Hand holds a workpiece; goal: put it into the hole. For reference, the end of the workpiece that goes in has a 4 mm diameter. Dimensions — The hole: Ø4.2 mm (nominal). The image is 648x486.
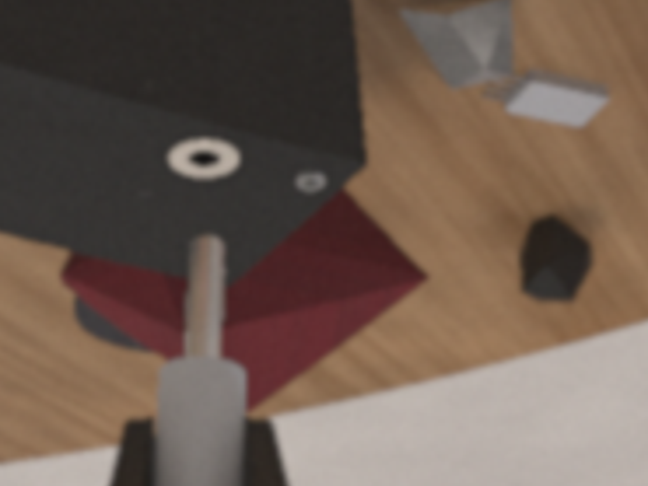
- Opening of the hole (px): x=204, y=158
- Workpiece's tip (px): x=207, y=240
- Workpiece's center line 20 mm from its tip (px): x=201, y=390
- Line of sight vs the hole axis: 58°
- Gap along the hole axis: 13.5 mm
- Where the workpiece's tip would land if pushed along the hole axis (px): x=207, y=148
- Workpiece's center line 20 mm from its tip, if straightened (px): x=207, y=392
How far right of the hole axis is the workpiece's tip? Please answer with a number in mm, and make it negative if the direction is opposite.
0.4
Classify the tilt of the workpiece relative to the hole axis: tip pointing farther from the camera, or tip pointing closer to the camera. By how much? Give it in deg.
2° farther
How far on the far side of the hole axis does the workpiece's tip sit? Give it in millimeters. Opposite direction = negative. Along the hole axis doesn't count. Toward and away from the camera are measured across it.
-2.5
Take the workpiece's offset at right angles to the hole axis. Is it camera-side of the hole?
Yes.
